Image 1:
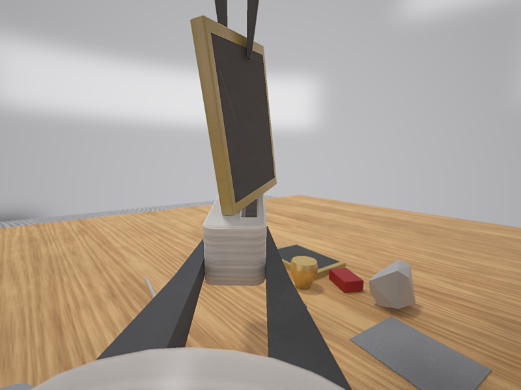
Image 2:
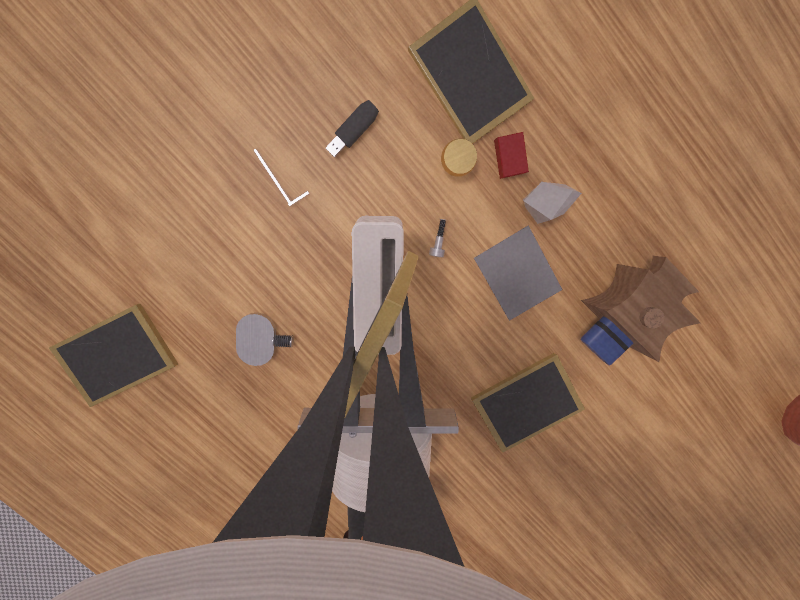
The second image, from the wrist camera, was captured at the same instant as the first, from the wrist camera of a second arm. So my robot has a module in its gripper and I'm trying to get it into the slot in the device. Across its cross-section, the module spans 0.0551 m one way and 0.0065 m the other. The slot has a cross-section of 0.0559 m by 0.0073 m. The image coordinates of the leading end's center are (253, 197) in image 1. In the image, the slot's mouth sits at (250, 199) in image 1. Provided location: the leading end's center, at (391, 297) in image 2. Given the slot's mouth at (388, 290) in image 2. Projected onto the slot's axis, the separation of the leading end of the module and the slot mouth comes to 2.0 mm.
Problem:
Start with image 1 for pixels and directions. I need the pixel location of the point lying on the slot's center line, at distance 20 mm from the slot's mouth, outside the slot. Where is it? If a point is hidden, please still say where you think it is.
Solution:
(250, 162)
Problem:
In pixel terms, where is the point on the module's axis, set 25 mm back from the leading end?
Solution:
(248, 150)
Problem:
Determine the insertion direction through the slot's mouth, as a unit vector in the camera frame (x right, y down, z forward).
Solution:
[-0.02, 0.96, 0.28]
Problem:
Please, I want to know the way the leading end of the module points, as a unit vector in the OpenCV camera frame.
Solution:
[0.11, 0.95, 0.28]
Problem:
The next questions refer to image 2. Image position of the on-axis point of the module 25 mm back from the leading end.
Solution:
(384, 314)
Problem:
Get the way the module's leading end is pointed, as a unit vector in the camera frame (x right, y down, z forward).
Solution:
[0.11, -0.33, 0.94]
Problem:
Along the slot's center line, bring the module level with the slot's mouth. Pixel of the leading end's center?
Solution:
(391, 296)
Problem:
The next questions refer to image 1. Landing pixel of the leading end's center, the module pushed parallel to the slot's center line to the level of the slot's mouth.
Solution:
(253, 200)
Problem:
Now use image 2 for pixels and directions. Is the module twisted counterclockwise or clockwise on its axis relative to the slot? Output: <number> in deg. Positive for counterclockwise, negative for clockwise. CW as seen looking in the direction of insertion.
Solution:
-25
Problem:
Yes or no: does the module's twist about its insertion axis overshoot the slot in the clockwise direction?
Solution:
Yes
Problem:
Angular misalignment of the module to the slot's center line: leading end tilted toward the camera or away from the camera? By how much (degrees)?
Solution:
0°
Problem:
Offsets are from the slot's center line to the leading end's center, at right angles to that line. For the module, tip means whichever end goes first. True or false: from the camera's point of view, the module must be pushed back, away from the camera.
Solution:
False
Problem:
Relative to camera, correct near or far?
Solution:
Near
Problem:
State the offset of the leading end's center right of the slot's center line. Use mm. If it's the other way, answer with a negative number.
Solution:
1.8
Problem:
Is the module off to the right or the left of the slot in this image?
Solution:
The right
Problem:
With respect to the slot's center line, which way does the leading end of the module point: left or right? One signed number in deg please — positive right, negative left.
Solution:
8
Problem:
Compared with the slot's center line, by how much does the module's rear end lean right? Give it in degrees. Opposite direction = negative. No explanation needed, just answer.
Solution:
-8
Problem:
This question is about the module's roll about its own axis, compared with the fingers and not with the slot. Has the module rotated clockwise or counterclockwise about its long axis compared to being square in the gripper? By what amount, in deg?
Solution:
25° clockwise
